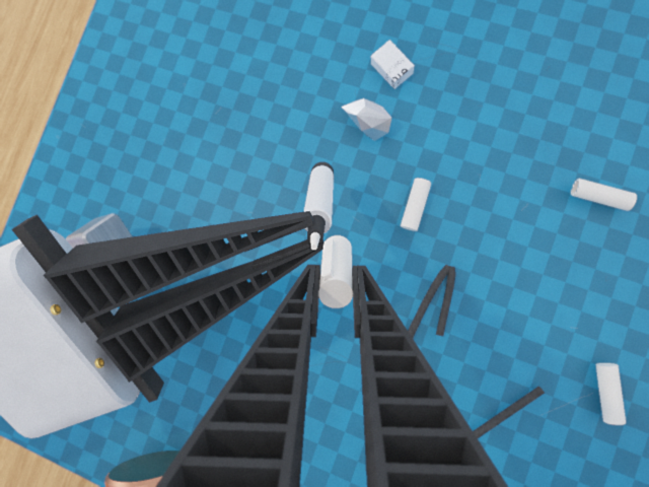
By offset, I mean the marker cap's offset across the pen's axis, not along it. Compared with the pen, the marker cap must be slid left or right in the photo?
Left
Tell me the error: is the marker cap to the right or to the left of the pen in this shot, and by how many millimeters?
To the right, 10.0 millimeters
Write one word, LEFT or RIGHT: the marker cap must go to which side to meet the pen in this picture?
LEFT
